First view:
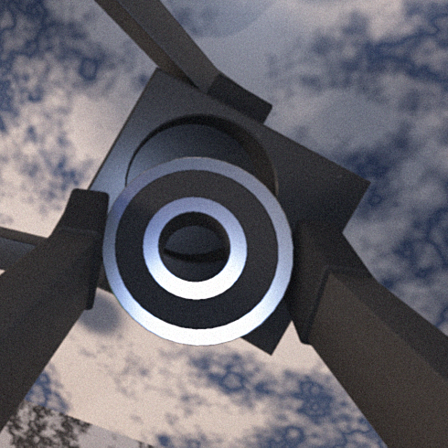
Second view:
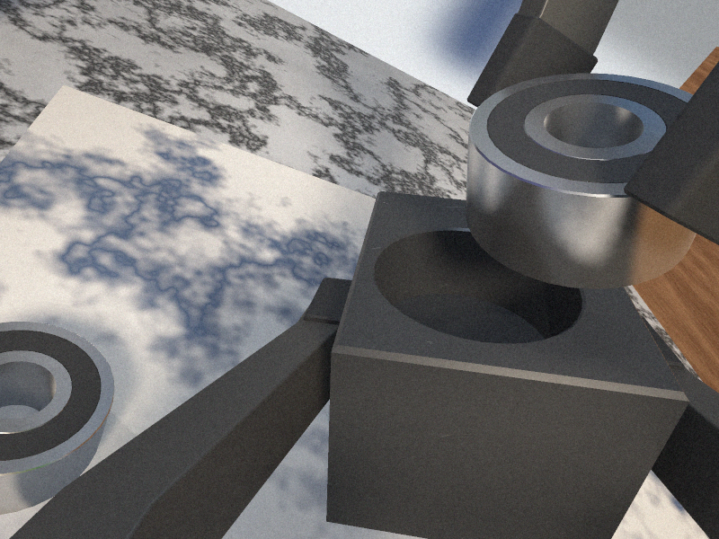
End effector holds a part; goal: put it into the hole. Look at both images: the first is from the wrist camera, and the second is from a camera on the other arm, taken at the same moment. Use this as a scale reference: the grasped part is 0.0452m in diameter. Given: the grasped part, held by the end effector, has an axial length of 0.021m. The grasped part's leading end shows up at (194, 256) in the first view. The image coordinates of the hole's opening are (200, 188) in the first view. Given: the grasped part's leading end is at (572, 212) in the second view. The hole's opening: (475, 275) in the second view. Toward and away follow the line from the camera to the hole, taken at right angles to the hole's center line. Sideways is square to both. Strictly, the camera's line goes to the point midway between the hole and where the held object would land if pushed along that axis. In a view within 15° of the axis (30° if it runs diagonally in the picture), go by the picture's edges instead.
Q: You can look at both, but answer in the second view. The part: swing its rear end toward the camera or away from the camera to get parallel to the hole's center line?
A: Away

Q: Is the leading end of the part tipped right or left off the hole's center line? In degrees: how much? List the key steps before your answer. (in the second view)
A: Leading end at (572, 212)
20 mm back along its center line: (591, 128)
If it were straight, that would be at (600, 119)
The difference has a component of 8.6 px left
At about 5.63 px/mm, that's 8.6 / 5.63 = 1.5 mm
Its rear end leans asin(1.5 / 20) = 4° that way, so its leading end points right
Answer: 4° right

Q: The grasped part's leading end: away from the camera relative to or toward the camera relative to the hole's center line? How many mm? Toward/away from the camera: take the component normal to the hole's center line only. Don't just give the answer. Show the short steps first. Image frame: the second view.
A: Leading end at (572, 212), hole at (475, 275)
Gap along the axis ≈ 14.9 mm
Pushed straight in, it lands at (554, 271)
Its miss has a component of 22.1 px away from the camera
Scale that way ≈ 2.16 px/mm
Offset = 22.1 / 2.16 = 10.2 mm
Answer: 10.2 mm away

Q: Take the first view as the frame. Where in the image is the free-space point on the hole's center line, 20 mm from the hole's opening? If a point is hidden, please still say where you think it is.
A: (211, 188)

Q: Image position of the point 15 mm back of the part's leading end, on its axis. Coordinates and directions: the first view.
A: (194, 249)

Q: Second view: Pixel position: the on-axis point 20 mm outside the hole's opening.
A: (492, 192)

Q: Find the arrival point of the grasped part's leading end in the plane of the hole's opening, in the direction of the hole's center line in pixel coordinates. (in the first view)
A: (188, 249)
